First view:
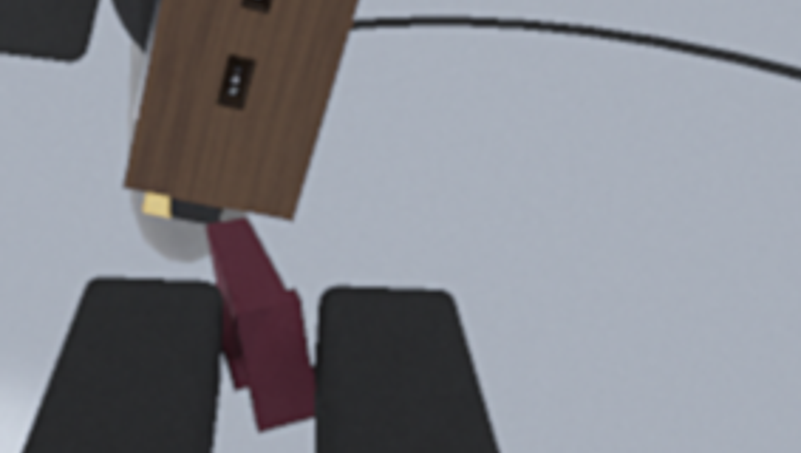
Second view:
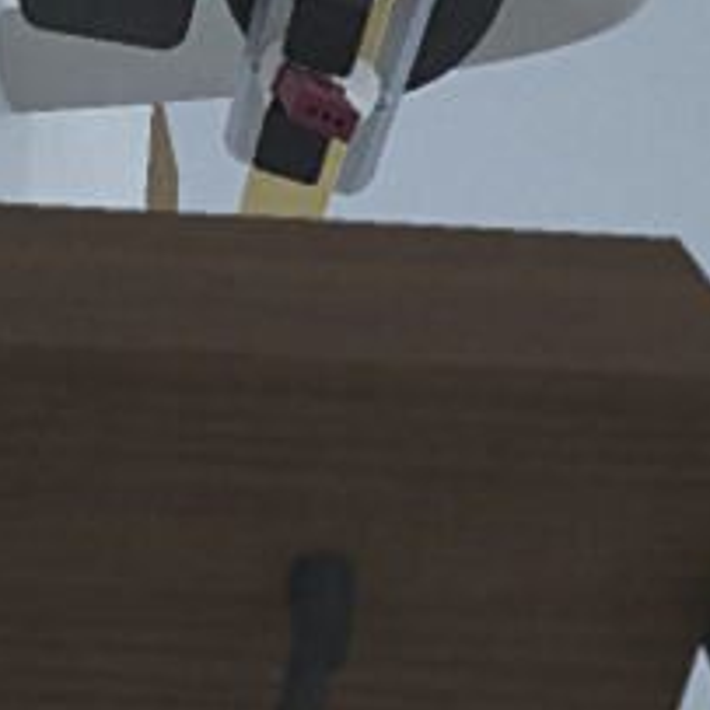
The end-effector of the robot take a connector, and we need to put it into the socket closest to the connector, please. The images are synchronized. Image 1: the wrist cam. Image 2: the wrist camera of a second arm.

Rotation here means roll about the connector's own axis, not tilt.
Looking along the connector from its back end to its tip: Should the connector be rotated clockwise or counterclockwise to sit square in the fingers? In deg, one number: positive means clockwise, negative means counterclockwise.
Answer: +10.9
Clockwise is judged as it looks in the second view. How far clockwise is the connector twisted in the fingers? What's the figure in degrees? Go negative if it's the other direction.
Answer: +10.9
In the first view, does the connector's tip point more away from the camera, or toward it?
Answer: away
